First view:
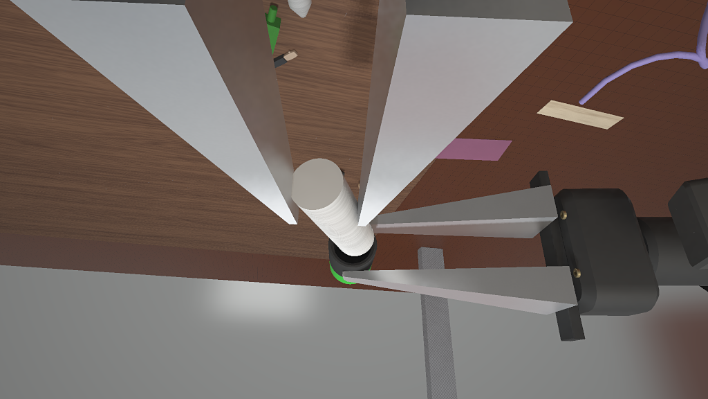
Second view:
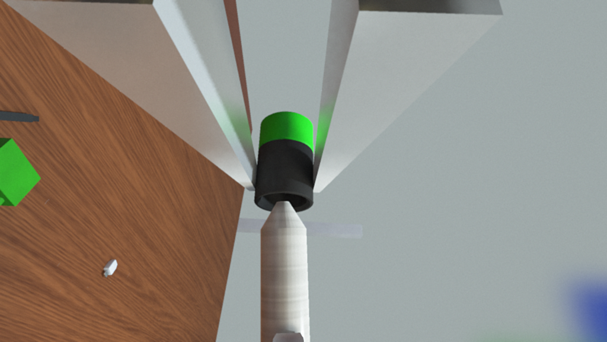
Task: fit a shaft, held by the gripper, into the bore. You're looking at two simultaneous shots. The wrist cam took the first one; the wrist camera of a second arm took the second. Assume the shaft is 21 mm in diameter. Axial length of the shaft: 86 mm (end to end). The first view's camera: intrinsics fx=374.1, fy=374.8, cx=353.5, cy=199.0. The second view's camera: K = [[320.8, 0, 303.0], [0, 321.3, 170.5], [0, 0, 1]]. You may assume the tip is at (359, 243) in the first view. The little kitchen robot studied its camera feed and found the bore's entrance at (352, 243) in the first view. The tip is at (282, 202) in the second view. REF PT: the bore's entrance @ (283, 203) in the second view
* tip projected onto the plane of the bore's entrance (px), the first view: (359, 243)

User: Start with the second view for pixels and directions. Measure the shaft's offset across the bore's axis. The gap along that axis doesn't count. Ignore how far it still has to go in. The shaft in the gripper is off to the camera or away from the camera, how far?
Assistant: To the camera, 4.0 mm.

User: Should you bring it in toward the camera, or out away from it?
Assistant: Out away from it
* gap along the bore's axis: 0.9 mm
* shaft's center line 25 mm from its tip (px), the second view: (283, 257)
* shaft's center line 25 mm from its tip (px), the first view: (350, 230)

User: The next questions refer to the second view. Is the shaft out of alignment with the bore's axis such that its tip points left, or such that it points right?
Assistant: left

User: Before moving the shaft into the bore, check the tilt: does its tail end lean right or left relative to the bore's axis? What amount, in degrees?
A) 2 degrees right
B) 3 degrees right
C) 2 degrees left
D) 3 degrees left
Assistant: B
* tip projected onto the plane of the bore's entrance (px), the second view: (282, 200)

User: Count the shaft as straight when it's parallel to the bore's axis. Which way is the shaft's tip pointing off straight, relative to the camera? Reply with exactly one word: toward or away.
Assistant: toward

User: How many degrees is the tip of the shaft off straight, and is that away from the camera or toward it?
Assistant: 14°, toward the camera
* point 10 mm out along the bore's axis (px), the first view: (353, 238)

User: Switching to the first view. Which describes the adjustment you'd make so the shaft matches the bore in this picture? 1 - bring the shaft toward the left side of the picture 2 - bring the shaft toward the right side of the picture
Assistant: 1

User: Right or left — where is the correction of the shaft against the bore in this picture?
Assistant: Left

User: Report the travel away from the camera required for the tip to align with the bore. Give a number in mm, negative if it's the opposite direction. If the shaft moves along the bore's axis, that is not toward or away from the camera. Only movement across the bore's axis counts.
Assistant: -0.8
